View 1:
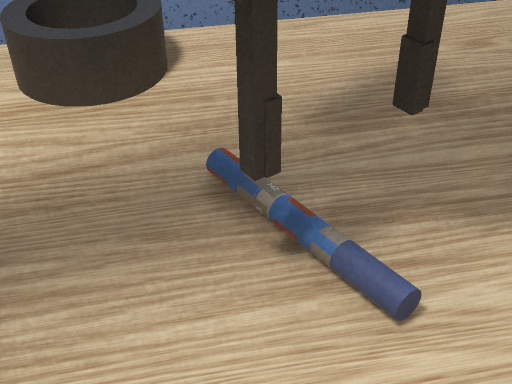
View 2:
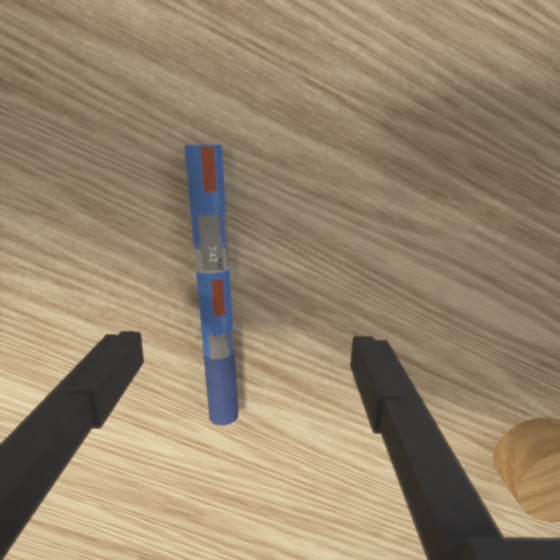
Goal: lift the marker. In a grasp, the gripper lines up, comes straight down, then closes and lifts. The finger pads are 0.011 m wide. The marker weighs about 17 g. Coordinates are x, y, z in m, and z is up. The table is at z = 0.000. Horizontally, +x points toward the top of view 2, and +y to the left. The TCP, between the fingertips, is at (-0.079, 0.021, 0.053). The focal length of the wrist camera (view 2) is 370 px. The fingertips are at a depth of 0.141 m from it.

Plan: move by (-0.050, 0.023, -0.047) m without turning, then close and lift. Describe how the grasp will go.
It's held firmly, and lifts cleanly.

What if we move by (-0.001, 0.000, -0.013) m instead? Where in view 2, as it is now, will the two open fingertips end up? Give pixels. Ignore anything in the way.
(154, 334) and (345, 338)

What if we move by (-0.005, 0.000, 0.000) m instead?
(144, 359) and (350, 363)

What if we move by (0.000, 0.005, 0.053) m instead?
(48, 453) and (371, 458)
